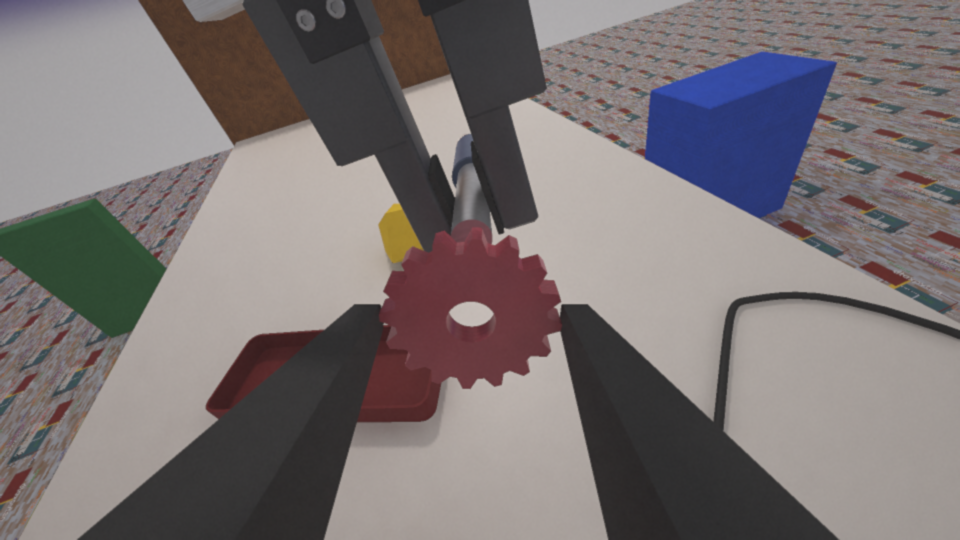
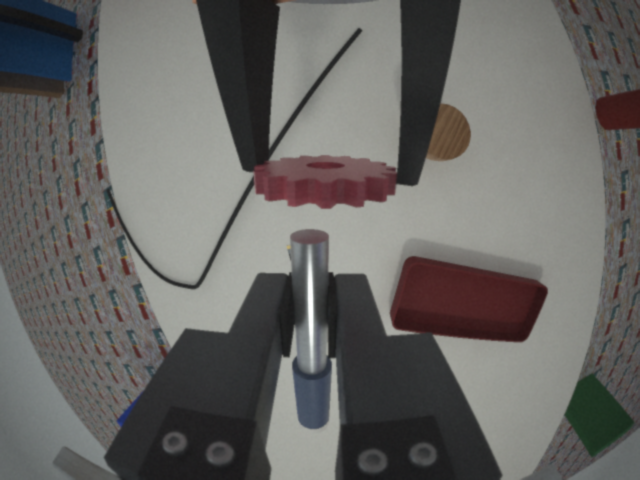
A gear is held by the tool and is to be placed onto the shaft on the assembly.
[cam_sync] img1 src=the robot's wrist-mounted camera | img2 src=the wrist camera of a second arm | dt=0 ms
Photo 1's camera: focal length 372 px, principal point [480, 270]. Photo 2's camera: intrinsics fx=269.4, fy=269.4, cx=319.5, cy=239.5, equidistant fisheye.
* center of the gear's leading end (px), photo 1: [471, 307]
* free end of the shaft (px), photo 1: [471, 238]
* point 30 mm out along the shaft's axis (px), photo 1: [471, 298]
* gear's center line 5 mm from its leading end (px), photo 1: [471, 317]
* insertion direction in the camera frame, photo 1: [-0.02, -0.51, 0.86]
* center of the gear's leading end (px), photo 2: [325, 185]
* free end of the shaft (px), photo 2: [309, 236]
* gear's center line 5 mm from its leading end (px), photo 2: [325, 171]
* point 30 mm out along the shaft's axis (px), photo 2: [308, 137]
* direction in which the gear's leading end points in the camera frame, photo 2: [0.00, 0.90, 0.44]
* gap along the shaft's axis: 13 mm
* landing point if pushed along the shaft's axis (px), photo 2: [325, 221]
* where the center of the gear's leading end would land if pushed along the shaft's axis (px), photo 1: [471, 282]
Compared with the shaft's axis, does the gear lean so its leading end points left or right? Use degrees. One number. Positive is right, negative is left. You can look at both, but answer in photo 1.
1
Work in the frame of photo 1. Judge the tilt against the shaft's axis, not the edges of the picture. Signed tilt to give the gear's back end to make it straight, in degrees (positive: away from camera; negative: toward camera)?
+3°
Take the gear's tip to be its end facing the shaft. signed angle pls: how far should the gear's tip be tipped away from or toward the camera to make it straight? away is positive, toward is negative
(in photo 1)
-3°
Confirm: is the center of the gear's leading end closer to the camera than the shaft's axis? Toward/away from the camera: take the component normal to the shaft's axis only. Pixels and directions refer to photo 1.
no
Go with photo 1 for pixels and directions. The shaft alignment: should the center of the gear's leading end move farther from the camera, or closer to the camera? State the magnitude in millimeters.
closer, 15 mm
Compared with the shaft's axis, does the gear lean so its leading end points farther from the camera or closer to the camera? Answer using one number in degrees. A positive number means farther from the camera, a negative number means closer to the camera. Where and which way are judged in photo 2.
3
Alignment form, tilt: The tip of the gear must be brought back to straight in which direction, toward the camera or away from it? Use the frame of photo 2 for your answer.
The tip must be brought back 3° toward the camera.
